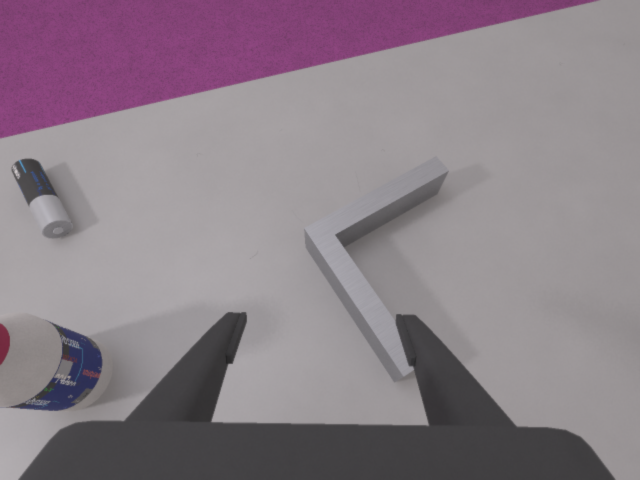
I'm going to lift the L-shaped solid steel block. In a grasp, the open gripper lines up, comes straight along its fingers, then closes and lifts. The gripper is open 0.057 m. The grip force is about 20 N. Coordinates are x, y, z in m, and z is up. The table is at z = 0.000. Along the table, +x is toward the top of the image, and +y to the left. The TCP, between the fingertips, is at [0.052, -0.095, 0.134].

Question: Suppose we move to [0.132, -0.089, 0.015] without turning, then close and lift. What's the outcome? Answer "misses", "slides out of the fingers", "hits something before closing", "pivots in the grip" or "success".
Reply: hits something before closing
